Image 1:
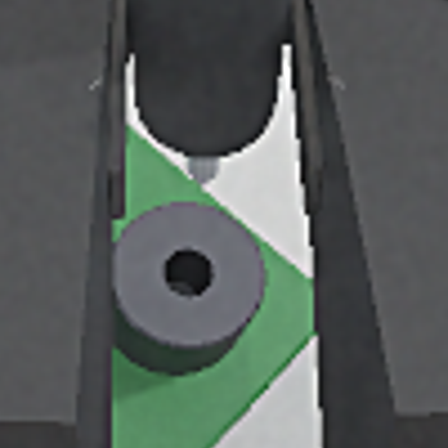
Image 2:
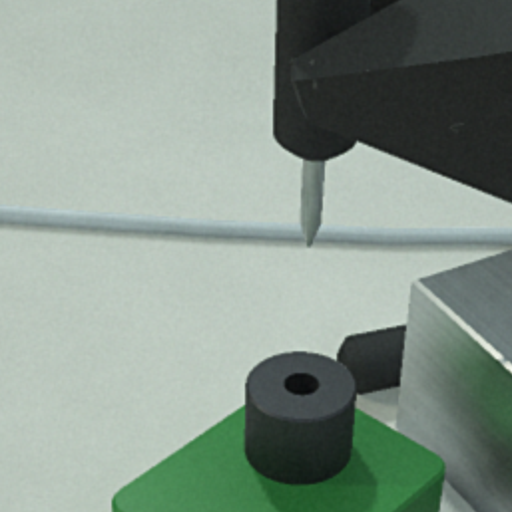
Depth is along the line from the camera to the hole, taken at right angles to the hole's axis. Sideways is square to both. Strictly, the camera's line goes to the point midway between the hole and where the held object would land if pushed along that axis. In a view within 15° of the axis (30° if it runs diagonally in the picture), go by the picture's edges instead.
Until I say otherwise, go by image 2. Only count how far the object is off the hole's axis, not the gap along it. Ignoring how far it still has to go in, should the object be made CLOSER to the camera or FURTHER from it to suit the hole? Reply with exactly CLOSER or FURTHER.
FURTHER
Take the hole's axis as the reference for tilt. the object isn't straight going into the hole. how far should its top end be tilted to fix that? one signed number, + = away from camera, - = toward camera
+7.3°
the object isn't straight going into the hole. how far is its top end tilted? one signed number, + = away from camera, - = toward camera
-7.3°
